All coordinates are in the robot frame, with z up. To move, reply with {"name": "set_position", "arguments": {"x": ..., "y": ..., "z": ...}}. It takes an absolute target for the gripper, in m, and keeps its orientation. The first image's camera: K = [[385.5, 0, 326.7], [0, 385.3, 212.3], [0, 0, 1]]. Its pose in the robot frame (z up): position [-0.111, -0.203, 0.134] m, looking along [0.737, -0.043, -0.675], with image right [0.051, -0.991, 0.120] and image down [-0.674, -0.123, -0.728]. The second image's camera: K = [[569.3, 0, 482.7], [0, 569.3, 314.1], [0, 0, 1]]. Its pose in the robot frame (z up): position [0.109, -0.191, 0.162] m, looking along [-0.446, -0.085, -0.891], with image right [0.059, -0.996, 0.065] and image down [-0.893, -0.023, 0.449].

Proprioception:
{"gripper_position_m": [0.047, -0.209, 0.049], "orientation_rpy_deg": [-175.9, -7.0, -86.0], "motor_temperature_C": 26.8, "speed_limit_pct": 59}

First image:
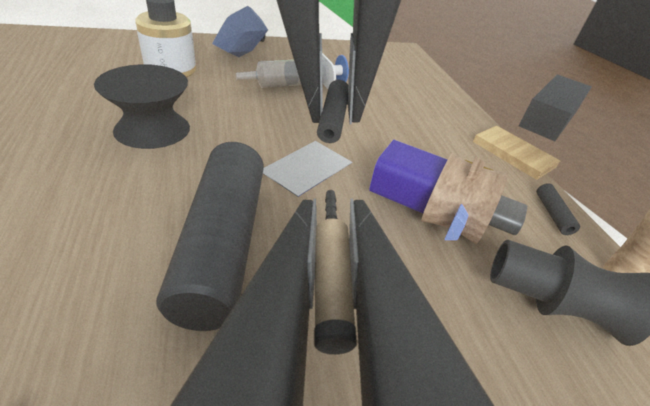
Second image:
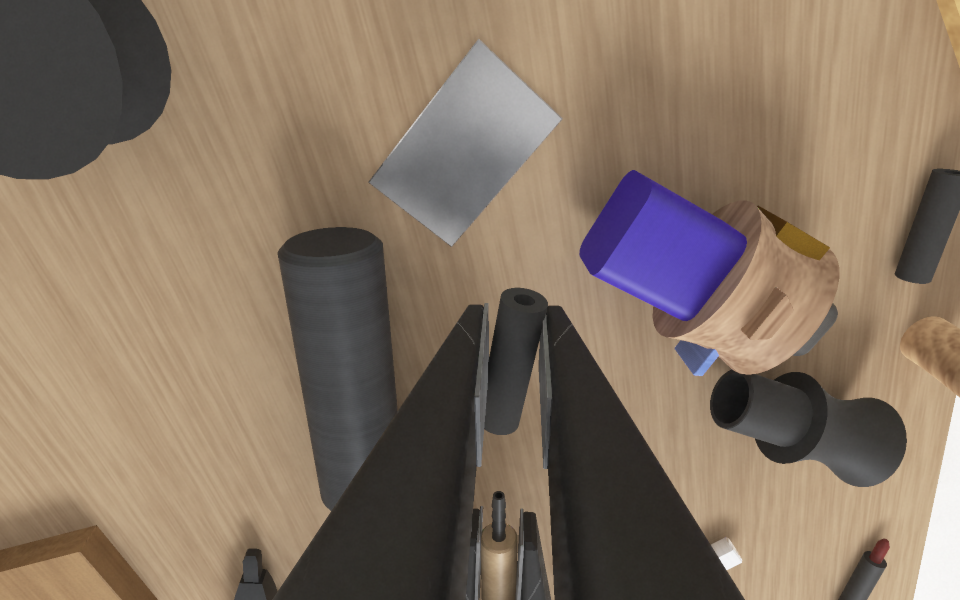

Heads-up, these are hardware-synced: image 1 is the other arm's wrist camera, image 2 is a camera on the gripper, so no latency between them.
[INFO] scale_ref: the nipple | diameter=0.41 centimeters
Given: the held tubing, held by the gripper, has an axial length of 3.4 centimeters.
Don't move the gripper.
{"name": "set_position", "arguments": {"x": 0.047, "y": -0.209, "z": 0.049}}
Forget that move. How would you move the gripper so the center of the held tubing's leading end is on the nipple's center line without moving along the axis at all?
{"name": "set_position", "arguments": {"x": 0.047, "y": -0.209, "z": 0.045}}
